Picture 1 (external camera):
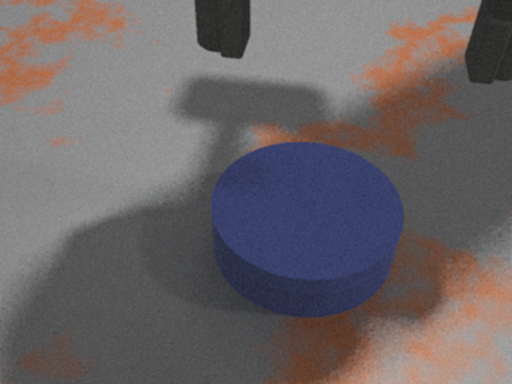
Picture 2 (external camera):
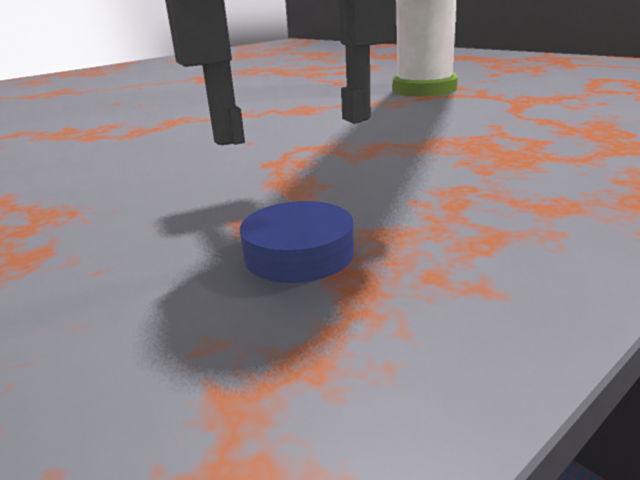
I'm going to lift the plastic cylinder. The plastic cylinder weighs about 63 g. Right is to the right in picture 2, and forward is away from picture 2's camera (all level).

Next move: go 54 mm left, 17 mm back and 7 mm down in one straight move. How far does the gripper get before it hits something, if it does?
All the way
